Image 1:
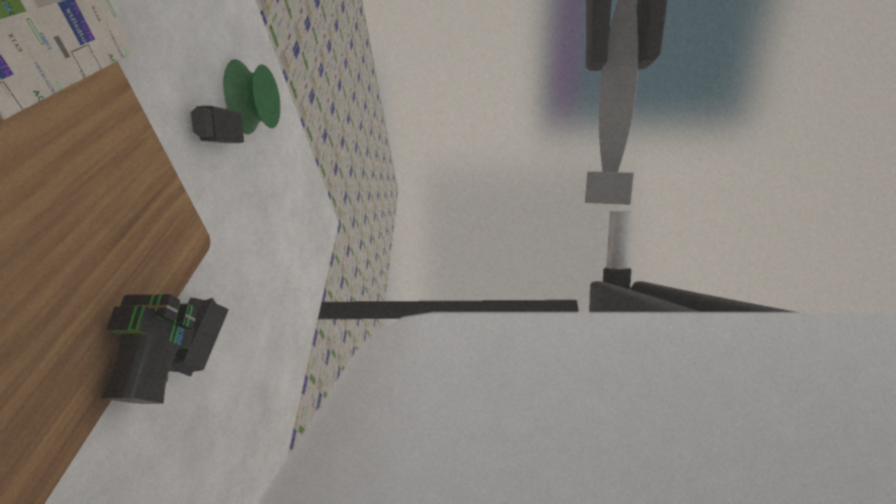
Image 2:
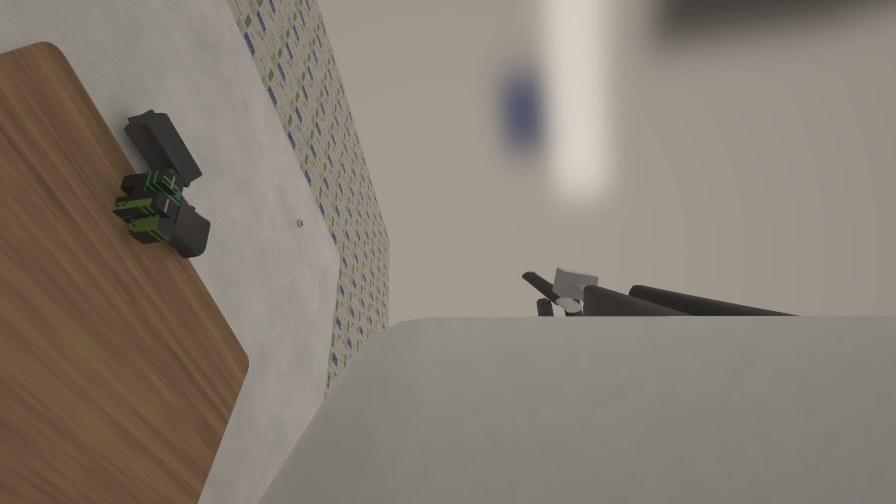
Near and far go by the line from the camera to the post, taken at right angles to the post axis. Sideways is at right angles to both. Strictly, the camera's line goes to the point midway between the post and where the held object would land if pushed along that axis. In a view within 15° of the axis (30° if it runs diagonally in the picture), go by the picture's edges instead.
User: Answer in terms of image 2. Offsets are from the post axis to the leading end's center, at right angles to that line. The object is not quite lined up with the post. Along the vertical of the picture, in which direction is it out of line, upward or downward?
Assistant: Upward
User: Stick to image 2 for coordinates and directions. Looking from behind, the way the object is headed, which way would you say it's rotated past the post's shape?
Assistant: Clockwise.
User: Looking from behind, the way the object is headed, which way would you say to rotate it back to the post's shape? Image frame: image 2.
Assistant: Counterclockwise.
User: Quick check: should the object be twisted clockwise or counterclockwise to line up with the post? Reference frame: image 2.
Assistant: counterclockwise
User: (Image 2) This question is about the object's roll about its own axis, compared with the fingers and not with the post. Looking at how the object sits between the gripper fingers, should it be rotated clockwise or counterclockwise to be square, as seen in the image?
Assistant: Counterclockwise
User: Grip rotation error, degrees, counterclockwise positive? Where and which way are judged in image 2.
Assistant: -10°
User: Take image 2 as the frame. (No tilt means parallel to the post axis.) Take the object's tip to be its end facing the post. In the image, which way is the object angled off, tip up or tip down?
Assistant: Tip up
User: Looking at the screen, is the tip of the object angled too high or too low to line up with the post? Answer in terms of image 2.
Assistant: Too high
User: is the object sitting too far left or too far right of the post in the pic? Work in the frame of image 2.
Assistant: too far left
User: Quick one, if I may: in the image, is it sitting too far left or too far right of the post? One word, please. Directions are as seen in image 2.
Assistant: left
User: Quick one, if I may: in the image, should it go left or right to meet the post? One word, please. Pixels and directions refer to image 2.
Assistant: right
